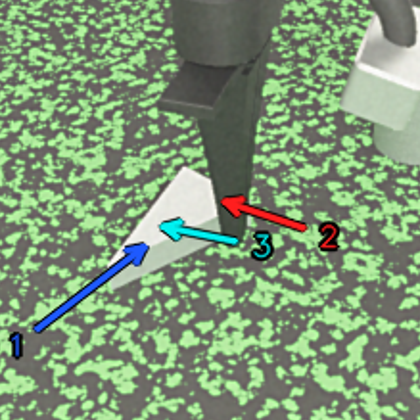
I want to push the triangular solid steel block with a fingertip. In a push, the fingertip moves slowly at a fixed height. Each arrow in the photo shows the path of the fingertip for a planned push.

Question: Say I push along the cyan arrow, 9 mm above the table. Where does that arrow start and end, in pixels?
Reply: From (234, 241) to (163, 226)

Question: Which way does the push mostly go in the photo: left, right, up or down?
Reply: left

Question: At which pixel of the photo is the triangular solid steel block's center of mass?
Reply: (183, 220)

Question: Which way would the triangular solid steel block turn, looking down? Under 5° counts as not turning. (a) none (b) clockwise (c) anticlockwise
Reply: b
